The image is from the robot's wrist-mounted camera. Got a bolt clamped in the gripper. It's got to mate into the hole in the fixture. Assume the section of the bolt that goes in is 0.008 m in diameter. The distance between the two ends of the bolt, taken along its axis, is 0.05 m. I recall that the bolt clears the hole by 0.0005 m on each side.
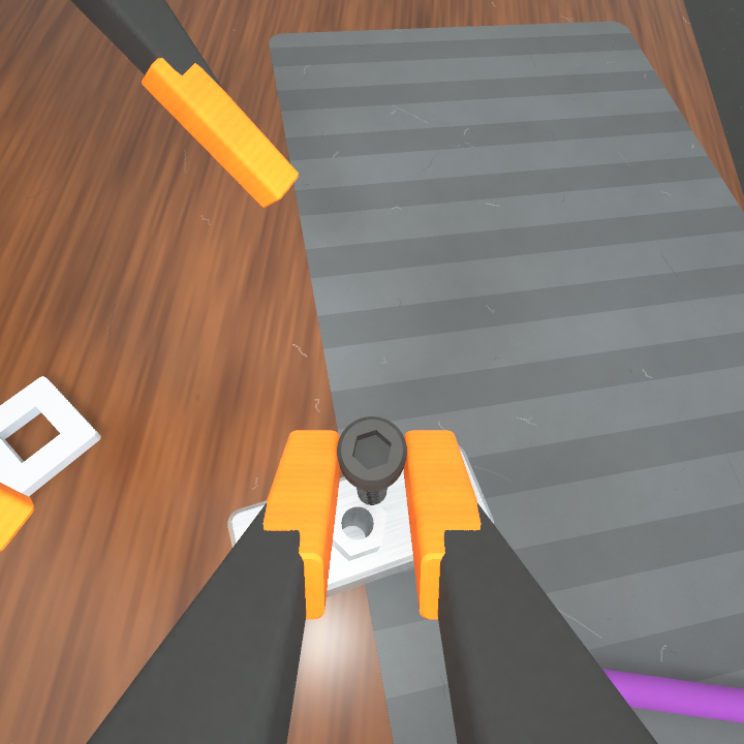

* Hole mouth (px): (357, 523)
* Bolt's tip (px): (371, 490)
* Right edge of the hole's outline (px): (373, 523)
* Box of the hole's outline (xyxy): [341, 506, 373, 540]
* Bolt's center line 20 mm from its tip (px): (371, 477)
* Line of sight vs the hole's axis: 11°
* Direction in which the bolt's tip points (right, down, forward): [0.00, 0.35, 0.94]

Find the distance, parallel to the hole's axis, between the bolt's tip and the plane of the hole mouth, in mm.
Unclear from nearly end-on: roughly 0 to 15 mm. A look from the side would help.
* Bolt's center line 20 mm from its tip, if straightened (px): (379, 469)
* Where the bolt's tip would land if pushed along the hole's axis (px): (368, 499)

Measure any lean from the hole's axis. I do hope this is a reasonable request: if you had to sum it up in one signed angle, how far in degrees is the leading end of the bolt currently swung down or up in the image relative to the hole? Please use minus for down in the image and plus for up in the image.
+5°

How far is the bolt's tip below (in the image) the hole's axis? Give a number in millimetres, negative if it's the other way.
-6

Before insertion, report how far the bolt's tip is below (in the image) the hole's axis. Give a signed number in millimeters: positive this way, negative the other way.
-6

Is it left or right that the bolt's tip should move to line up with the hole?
Left

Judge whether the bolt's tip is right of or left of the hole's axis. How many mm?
3 mm right
